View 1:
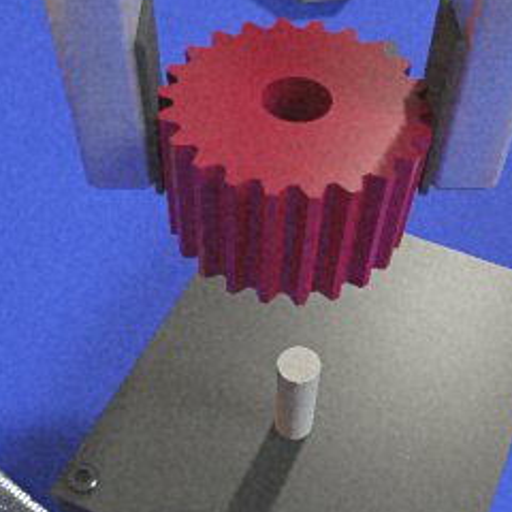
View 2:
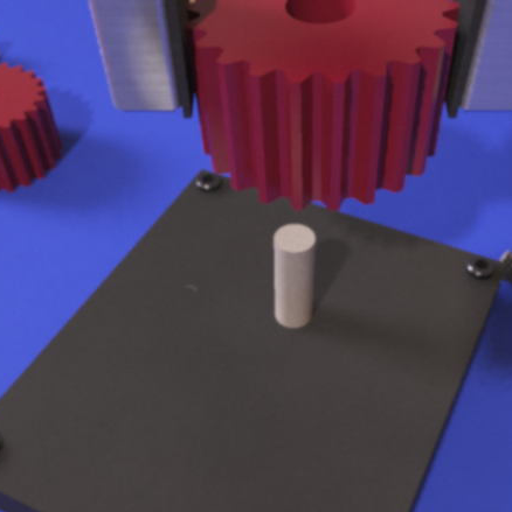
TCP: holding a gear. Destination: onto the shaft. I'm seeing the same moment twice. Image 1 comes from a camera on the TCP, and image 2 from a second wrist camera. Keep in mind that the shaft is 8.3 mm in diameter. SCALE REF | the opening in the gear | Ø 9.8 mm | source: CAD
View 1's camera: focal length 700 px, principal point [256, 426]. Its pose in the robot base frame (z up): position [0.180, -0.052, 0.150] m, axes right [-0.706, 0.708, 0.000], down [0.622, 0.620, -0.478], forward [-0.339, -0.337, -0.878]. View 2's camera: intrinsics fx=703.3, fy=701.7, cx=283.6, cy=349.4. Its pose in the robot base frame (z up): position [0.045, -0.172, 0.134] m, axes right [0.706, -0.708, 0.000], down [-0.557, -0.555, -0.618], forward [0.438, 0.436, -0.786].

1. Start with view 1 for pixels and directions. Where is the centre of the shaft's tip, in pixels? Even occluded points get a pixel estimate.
[299, 364]
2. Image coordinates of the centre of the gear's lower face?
[286, 213]
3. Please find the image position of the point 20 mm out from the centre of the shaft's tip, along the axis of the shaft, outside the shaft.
[305, 298]
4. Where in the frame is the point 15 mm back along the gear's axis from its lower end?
[293, 133]
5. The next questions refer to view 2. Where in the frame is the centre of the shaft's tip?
[294, 238]
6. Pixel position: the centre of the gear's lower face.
[319, 132]
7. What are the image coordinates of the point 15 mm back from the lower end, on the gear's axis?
[320, 43]
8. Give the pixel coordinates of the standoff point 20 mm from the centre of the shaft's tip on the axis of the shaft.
[296, 155]
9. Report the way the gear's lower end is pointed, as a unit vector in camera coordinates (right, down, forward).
[0.03, 0.60, 0.80]
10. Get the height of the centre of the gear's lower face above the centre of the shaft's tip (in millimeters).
31
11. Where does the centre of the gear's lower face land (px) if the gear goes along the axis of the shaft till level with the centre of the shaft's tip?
[313, 267]
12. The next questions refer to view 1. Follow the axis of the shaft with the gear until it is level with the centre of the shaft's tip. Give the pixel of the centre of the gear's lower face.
[280, 328]
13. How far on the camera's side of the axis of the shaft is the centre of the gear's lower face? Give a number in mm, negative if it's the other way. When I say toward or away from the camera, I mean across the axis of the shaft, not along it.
-8
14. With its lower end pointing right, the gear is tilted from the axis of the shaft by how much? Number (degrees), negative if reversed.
-2
